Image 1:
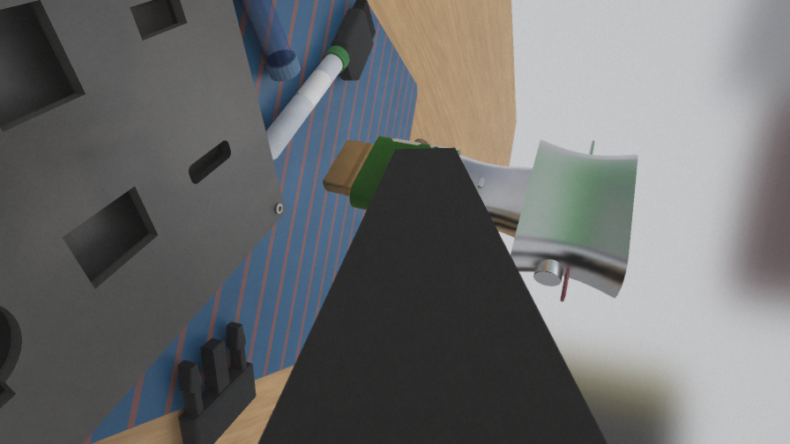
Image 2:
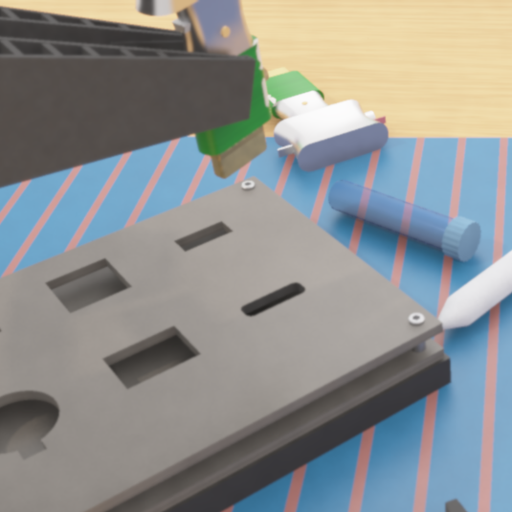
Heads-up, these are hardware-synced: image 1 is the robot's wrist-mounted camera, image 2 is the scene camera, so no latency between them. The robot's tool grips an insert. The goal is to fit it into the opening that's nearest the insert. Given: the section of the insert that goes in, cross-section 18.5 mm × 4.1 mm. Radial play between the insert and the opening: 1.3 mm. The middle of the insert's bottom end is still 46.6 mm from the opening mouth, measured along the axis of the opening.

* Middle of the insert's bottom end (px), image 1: (336, 164)
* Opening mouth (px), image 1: (211, 161)
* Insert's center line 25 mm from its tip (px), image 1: (416, 180)
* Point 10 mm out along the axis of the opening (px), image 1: (236, 164)
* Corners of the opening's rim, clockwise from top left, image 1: (186, 168), (226, 137), (232, 155), (193, 186)
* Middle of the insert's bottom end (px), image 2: (241, 162)
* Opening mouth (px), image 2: (273, 299)
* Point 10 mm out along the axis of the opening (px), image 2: (269, 273)
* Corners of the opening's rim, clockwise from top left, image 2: (237, 307), (296, 280), (308, 290), (249, 318)
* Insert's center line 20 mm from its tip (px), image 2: (229, 101)
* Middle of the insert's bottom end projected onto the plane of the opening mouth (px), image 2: (264, 292)
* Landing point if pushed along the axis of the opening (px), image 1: (205, 149)
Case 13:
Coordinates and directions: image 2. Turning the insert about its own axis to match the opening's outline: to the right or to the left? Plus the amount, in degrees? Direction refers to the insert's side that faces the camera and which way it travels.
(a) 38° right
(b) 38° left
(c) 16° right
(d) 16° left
d
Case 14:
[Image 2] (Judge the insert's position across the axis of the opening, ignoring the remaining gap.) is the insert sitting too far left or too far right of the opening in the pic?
too far left
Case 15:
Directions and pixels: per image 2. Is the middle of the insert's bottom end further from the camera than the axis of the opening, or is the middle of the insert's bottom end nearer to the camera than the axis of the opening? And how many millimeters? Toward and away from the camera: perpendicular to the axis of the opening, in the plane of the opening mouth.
Further, 4.1 mm
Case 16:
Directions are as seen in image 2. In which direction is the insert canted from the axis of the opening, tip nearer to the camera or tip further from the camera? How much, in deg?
Further, 4°
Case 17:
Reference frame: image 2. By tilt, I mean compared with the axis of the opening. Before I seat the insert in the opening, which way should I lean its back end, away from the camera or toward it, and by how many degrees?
Away from the camera, by 4 degrees.
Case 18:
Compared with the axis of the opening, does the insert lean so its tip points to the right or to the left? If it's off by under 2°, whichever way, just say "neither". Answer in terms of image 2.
neither
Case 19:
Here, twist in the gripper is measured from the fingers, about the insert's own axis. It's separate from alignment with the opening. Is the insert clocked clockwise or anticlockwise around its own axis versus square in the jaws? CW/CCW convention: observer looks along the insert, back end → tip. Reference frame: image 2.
Anticlockwise
